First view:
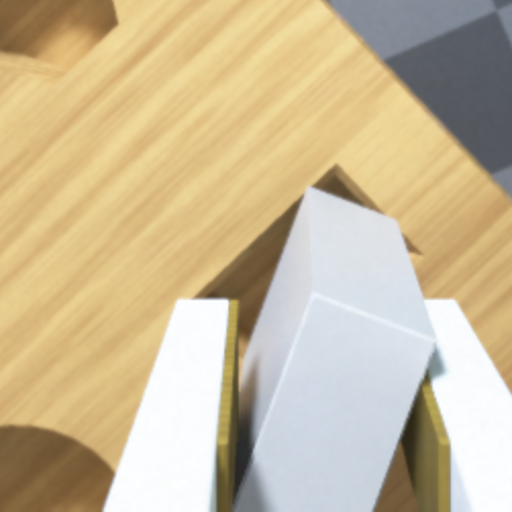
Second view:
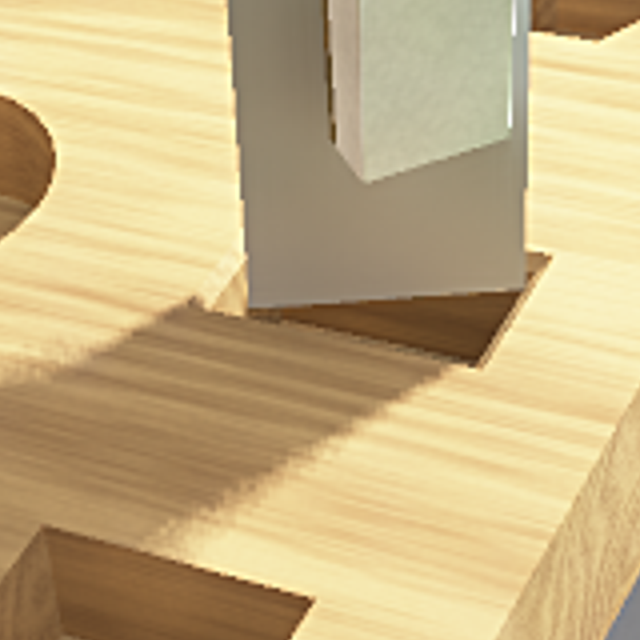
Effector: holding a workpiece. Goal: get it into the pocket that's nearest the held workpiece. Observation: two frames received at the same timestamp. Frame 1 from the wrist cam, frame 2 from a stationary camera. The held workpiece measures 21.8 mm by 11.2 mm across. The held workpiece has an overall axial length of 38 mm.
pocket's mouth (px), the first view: (301, 283)

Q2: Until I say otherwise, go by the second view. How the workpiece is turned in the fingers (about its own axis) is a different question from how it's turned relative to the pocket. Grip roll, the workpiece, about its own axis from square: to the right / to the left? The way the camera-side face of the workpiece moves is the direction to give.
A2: left
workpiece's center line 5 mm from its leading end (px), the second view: (381, 209)
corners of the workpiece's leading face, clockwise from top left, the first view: (307, 185), (396, 219), (331, 393), (243, 359)

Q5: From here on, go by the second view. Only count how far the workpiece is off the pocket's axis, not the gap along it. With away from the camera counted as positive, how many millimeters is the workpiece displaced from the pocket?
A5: -1.7 mm

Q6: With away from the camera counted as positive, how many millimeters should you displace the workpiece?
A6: 1.7 mm
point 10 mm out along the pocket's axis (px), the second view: (364, 180)
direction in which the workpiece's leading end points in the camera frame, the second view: [0.14, 0.70, 0.70]

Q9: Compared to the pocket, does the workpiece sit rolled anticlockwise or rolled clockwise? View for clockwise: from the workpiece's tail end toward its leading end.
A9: anticlockwise

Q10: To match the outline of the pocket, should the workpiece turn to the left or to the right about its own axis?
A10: left

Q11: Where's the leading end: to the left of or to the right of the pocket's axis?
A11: right

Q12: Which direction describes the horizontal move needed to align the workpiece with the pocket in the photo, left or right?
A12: Left
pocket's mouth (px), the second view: (369, 280)
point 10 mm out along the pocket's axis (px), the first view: (304, 314)
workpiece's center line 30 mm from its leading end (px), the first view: (326, 398)
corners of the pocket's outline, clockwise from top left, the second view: (273, 208), (535, 261), (473, 357), (206, 298)
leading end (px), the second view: (382, 261)

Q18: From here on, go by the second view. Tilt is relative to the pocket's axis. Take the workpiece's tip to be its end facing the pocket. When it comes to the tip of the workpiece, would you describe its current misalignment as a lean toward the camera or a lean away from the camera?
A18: Toward

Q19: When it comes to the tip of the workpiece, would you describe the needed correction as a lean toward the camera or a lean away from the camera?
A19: Away

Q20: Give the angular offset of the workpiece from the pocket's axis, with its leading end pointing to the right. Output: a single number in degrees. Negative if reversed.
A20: -1
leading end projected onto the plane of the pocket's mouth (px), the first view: (318, 279)
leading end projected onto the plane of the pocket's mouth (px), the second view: (384, 292)
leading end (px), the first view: (319, 289)

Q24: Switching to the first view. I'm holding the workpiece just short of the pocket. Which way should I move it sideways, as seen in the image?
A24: Left.
